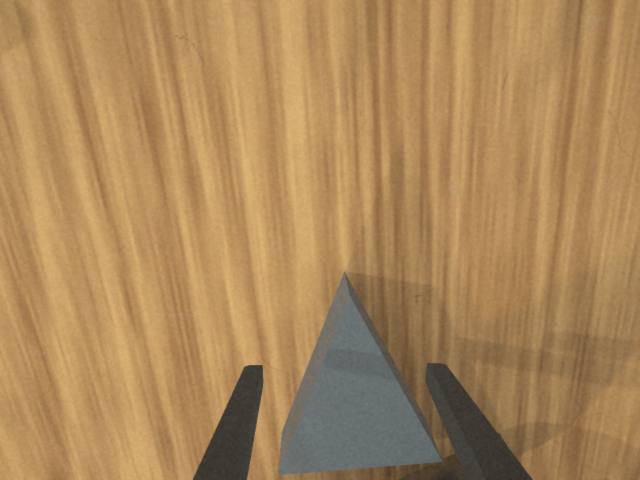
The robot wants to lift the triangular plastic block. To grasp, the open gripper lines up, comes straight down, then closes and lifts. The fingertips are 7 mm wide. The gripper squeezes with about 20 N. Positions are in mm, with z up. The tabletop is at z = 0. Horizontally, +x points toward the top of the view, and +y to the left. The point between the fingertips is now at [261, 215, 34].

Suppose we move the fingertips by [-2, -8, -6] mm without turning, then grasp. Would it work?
No
